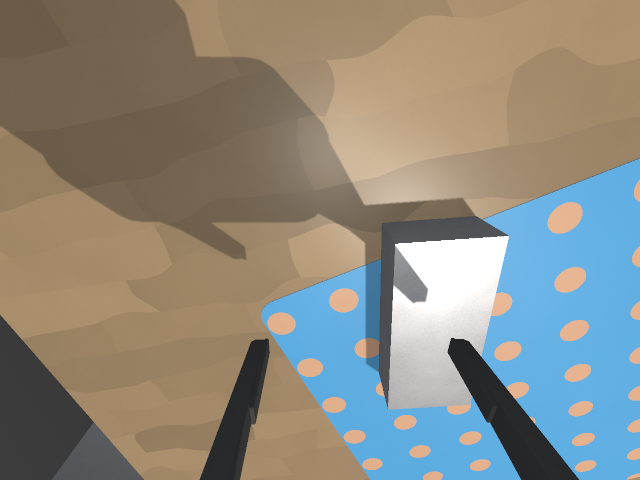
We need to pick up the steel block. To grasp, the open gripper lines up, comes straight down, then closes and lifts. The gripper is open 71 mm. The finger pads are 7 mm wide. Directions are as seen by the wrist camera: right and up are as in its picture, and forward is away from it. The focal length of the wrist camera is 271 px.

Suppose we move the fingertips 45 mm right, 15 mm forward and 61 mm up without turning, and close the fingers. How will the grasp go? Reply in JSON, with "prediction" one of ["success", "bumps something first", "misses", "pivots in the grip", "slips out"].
{"prediction": "misses"}
